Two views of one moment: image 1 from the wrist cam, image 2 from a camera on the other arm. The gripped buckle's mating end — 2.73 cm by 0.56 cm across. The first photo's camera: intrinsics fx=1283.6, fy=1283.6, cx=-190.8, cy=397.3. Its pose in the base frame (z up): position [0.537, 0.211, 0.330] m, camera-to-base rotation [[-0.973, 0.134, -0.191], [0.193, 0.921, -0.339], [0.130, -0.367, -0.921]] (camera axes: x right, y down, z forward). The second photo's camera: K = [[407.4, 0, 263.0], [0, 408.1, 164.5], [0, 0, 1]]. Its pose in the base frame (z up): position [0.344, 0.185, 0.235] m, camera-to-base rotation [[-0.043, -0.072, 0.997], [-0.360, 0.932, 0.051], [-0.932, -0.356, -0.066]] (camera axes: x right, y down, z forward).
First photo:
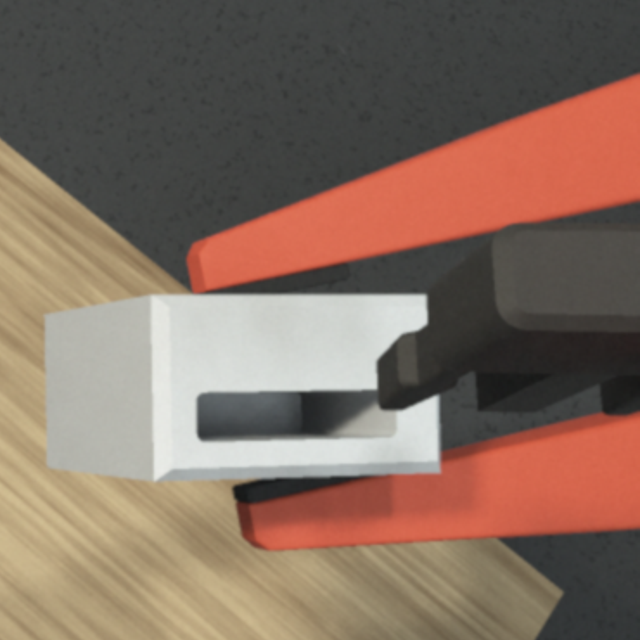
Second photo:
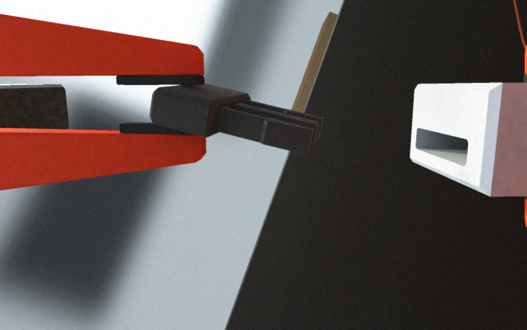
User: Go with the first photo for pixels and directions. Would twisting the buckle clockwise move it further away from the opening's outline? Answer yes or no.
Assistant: Yes
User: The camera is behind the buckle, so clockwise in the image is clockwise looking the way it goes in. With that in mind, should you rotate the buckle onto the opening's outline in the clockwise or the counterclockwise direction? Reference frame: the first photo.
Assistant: Rotate it in the counterclockwise direction.
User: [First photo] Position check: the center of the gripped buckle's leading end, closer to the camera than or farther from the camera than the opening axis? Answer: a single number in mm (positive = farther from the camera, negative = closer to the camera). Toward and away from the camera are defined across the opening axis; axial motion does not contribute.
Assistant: 2.9
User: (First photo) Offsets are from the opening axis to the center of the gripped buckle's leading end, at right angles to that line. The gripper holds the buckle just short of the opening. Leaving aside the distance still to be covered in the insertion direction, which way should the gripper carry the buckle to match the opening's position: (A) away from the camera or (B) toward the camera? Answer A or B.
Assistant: B
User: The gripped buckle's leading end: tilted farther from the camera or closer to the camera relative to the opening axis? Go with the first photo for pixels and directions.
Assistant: Farther
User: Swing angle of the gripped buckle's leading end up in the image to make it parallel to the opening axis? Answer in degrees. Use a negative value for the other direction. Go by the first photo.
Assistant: 12
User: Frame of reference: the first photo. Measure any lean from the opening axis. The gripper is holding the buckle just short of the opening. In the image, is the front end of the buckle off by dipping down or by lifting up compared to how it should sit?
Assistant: down
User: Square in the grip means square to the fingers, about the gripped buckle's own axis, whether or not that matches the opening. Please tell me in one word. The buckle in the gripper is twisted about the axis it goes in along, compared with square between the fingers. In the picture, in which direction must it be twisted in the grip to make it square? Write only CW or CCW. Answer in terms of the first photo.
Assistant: CCW
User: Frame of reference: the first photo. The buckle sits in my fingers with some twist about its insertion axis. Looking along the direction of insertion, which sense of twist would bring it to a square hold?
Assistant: Counterclockwise
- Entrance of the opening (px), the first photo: [298, 415]
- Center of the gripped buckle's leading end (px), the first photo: [501, 386]
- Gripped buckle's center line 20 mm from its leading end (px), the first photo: [602, 334]
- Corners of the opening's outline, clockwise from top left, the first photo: [195, 392], [396, 389], [397, 437], [196, 442]
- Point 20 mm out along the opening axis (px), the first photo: [400, 416]
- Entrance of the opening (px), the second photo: [438, 144]
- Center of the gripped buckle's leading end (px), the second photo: [316, 134]
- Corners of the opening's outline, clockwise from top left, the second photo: [416, 127], [468, 139], [466, 167], [415, 148]
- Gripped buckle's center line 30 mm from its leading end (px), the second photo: [202, 106]
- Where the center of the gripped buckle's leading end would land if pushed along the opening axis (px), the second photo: [444, 133]
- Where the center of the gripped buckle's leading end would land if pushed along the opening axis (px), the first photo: [318, 390]
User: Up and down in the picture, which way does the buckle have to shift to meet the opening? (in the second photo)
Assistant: Down
